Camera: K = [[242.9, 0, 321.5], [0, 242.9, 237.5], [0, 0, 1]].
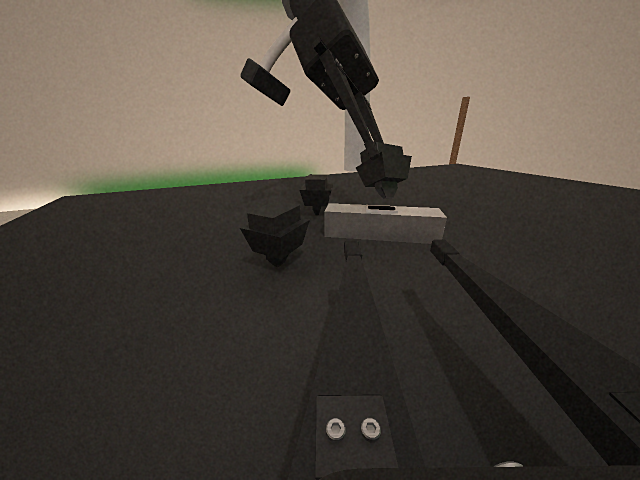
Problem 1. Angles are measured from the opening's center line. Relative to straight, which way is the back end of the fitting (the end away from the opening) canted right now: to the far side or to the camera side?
Far side
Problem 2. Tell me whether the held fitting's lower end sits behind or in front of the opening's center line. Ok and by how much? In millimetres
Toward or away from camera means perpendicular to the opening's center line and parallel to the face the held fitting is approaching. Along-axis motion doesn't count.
Hard to tell from this view: somewhere between 17.0 mm in front and 1.0 mm in front. I'd look again from closer, or from another side.
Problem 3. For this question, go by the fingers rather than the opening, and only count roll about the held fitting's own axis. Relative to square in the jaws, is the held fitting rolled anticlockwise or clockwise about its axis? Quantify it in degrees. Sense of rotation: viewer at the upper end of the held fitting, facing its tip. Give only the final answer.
clockwise, 28.1°
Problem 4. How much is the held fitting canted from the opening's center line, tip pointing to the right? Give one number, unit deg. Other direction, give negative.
13.6
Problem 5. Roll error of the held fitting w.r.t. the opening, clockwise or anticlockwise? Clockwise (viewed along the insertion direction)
anticlockwise
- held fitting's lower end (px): [388, 198]
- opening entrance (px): [381, 207]
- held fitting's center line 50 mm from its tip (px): [381, 152]
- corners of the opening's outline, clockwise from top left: [368, 205], [394, 206], [395, 210], [368, 209]
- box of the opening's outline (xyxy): [368, 205, 395, 210]
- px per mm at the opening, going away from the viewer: 0.3
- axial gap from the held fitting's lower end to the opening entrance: 12.3 mm
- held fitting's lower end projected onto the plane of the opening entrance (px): [386, 209]
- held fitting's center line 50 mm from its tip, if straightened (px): [393, 148]
